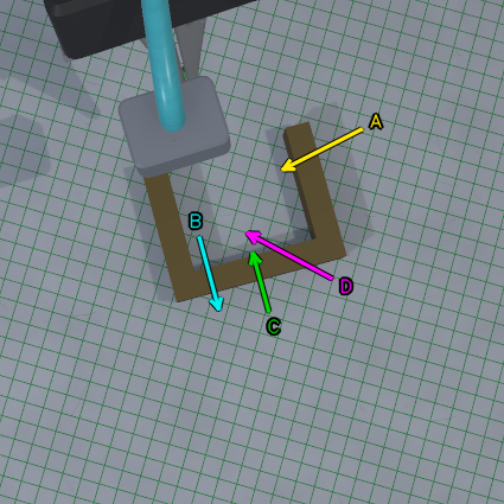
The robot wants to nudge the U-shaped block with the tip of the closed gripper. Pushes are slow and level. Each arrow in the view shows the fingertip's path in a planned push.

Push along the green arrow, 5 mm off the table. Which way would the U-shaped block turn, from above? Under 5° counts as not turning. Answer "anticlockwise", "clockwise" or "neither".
neither

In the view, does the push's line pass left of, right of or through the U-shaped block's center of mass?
Through it

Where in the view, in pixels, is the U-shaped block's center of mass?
(247, 230)

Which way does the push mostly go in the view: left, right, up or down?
up

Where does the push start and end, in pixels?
From (268, 311) to (252, 253)
